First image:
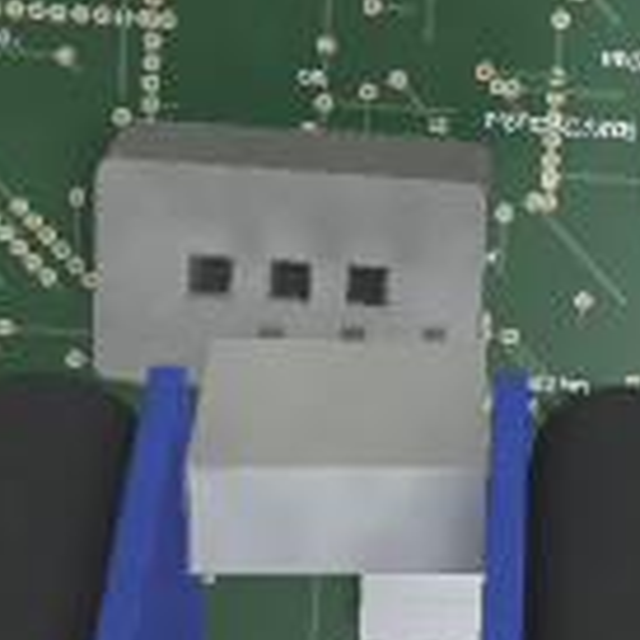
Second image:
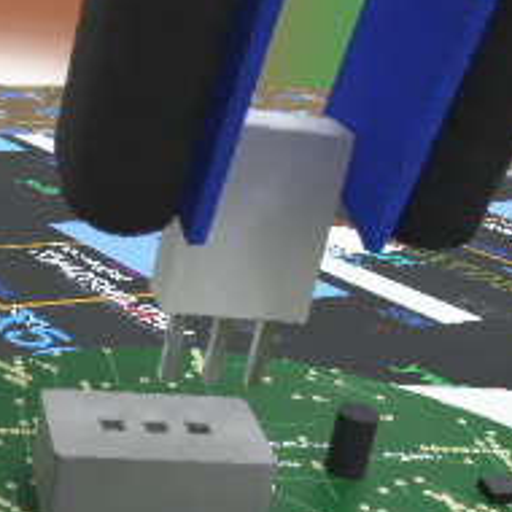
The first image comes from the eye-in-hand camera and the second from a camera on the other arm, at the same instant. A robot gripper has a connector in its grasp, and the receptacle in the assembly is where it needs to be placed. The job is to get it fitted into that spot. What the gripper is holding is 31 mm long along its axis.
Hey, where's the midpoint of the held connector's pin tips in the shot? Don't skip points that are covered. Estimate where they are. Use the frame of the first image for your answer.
(354, 338)

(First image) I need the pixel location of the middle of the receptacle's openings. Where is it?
(288, 282)

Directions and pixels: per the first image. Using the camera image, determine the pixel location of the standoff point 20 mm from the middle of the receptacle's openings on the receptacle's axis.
(255, 385)

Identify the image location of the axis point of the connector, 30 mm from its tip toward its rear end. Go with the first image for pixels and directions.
(338, 519)

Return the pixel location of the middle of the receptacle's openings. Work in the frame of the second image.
(155, 425)

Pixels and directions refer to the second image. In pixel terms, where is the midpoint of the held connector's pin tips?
(208, 380)

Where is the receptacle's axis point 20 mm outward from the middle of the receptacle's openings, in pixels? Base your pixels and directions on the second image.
(182, 265)

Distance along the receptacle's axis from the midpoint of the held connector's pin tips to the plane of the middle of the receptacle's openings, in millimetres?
6.7 mm

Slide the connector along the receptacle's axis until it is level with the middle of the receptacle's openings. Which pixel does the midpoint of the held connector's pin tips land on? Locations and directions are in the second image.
(199, 432)

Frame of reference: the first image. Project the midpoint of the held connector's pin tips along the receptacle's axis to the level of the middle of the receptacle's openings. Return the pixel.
(361, 305)

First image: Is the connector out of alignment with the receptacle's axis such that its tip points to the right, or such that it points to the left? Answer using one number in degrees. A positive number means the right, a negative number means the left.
-3

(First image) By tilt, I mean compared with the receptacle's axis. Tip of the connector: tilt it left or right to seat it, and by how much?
Right by 3°

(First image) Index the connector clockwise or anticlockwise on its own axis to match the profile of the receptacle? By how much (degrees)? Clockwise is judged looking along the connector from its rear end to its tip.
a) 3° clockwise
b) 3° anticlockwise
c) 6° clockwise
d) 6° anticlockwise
a

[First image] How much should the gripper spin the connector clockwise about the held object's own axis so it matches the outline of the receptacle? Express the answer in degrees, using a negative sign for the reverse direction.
3
